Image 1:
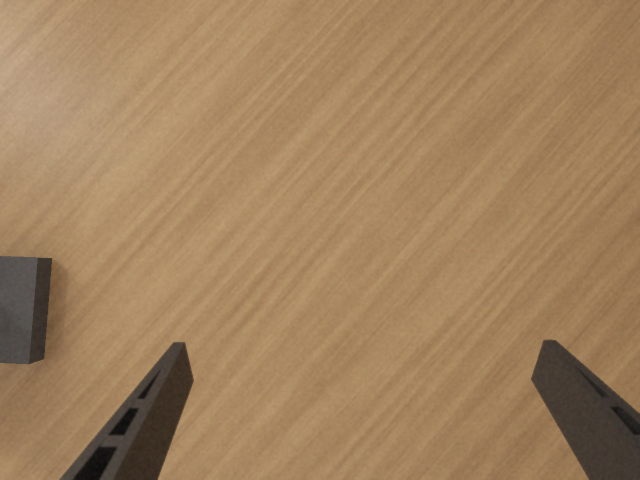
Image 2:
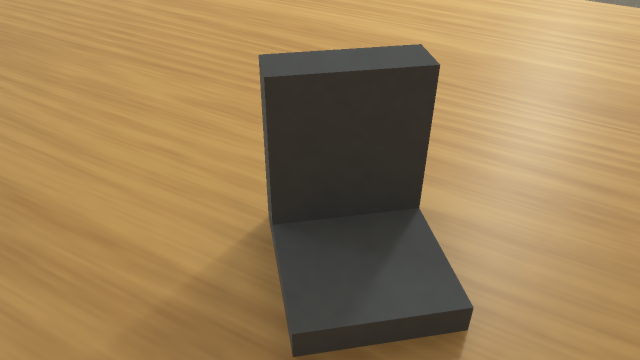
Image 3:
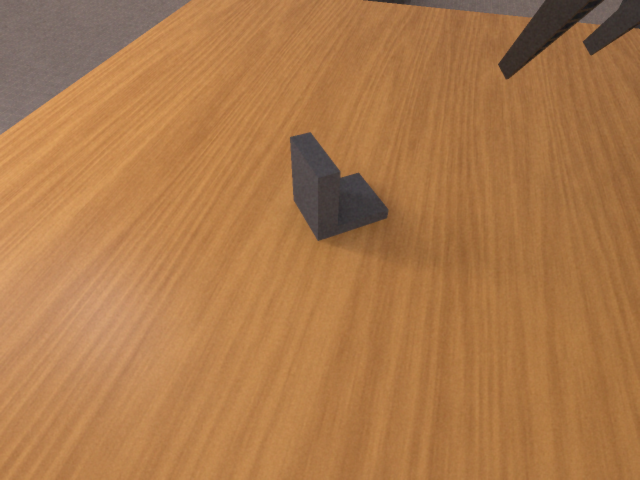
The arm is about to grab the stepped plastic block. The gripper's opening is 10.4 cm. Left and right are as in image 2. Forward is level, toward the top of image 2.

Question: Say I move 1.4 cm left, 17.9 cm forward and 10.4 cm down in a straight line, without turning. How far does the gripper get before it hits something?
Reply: About 17.9 cm
